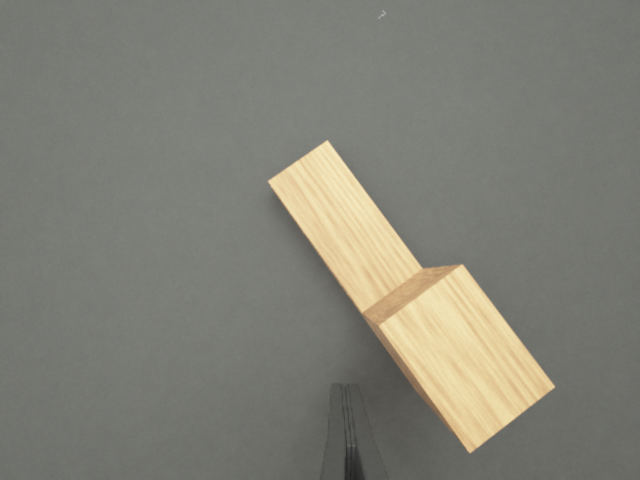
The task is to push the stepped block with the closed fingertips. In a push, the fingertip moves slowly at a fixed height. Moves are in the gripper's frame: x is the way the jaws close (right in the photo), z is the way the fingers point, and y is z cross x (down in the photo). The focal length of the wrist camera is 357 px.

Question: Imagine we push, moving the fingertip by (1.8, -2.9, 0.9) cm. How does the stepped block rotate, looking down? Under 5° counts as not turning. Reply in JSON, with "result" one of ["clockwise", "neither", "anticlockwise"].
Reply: {"result": "neither"}
